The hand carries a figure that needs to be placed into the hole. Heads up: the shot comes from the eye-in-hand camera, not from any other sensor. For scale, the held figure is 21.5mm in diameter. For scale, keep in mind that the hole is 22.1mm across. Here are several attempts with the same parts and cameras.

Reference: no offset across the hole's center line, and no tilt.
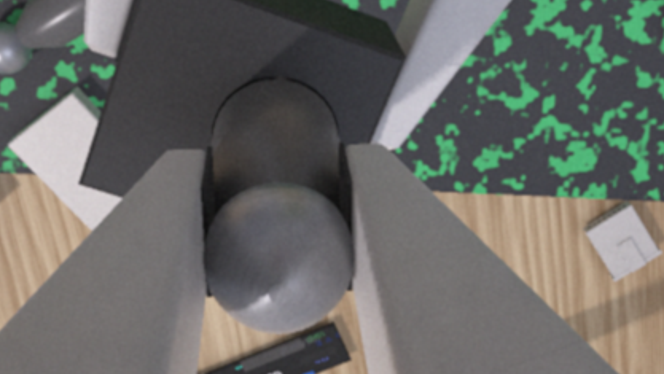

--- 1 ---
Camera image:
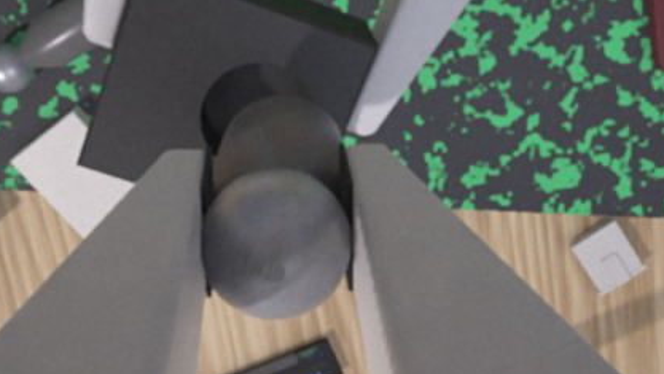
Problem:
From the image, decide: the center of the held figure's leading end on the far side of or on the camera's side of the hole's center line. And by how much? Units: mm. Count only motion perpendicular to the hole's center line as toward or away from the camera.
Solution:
far side, 2 mm
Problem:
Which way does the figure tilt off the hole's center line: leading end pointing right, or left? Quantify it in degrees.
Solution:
right, 2.1°
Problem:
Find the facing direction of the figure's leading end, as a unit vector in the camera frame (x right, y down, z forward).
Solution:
[-0.05, -0.23, 0.97]

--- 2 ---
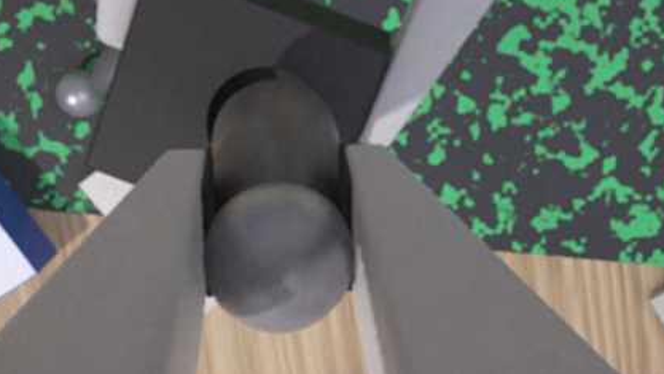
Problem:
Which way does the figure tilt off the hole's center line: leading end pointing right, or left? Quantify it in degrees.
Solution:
left, 7.1°
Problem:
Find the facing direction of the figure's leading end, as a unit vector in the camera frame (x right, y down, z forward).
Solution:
[-0.08, -0.34, 0.94]

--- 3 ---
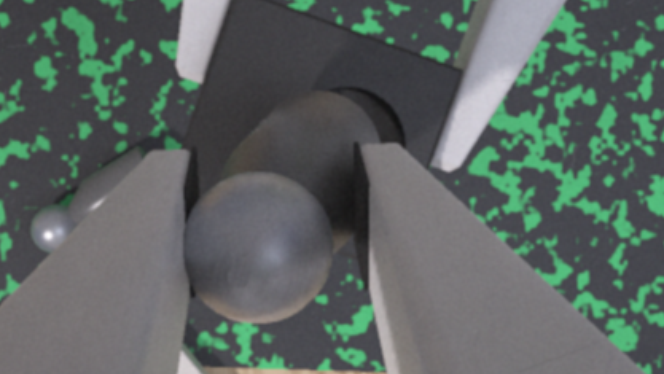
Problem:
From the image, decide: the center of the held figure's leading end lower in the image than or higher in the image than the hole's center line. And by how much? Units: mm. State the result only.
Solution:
lower, 1 mm
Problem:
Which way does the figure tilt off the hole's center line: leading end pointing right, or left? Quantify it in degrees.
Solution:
right, 12.8°
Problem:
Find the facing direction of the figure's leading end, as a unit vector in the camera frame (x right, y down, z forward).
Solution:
[0.15, -0.26, 0.95]

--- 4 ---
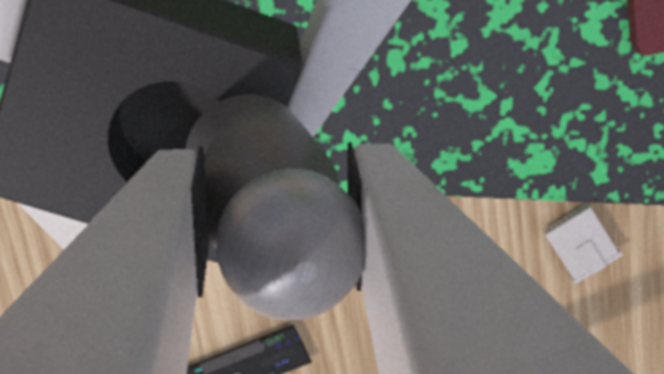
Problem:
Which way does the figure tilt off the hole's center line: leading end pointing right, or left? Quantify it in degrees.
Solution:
left, 7.2°
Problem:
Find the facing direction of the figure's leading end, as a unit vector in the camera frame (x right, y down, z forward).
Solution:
[-0.23, -0.24, 0.94]

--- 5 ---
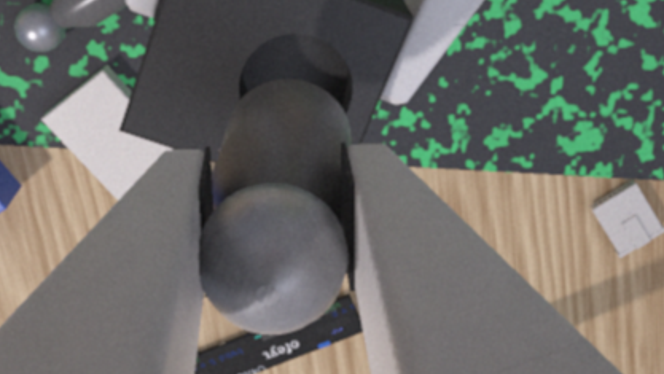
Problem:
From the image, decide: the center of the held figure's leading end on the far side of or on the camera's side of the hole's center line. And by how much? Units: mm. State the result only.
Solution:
far side, 2 mm
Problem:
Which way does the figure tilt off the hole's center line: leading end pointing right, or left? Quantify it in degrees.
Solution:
right, 2.8°
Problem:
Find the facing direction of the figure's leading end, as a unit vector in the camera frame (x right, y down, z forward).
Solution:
[-0.01, -0.34, 0.94]

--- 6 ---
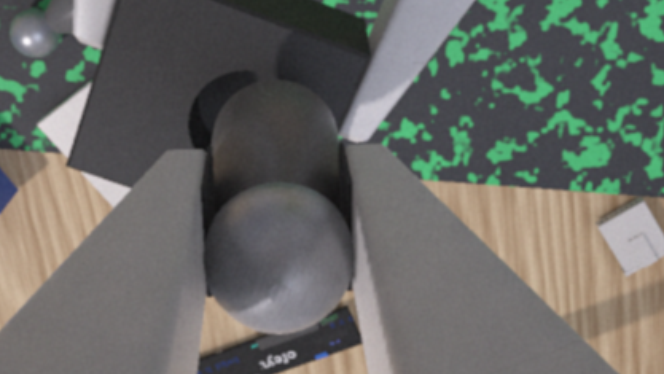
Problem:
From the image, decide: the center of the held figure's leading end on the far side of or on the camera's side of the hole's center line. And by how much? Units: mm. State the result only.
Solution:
camera's side, 3 mm
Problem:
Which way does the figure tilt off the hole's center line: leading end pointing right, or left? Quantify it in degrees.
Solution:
left, 3.3°
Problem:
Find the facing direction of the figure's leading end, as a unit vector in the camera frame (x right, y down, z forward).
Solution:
[-0.08, -0.34, 0.94]

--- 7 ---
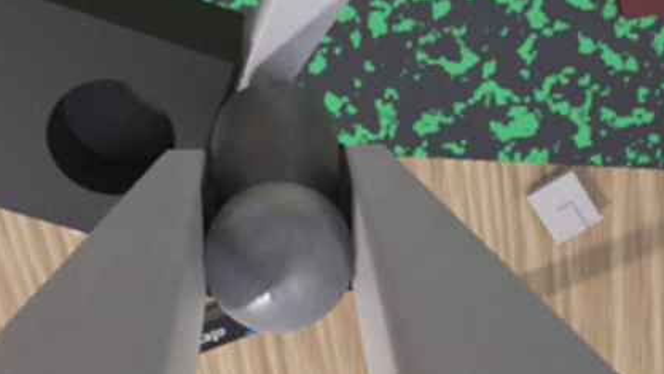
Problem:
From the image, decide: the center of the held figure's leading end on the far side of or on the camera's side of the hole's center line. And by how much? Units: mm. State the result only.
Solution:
camera's side, 7 mm
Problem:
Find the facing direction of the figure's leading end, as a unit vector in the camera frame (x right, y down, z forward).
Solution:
[-0.08, -0.34, 0.94]
